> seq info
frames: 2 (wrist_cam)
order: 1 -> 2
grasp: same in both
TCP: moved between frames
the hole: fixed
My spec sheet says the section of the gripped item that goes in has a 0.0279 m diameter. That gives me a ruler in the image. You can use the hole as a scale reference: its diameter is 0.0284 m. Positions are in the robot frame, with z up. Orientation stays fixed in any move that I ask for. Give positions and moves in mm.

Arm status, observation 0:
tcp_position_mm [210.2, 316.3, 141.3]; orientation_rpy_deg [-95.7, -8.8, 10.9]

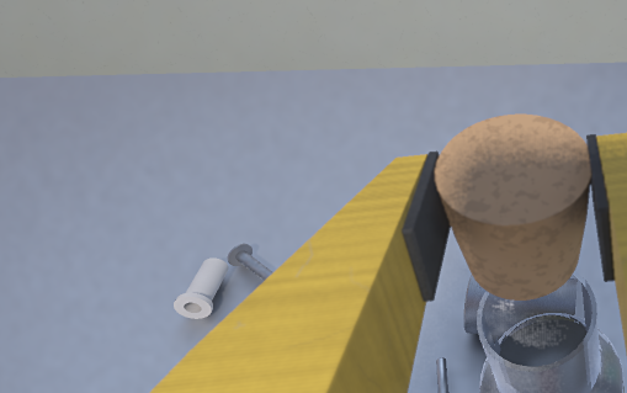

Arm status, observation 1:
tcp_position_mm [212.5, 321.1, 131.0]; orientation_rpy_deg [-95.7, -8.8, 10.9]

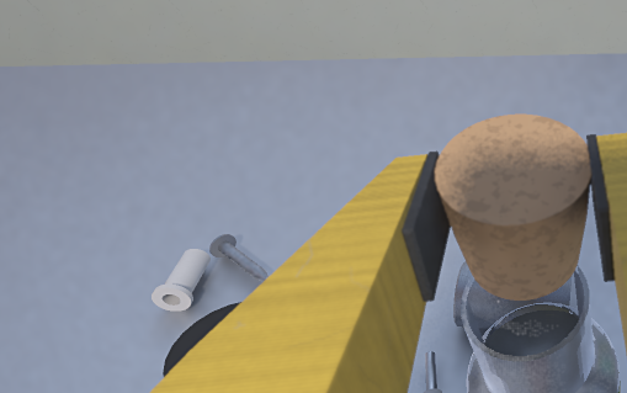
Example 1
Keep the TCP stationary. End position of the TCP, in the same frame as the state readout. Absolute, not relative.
[212.5, 321.1, 131.0]
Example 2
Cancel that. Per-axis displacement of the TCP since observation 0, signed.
[2.3, 4.8, -10.3]
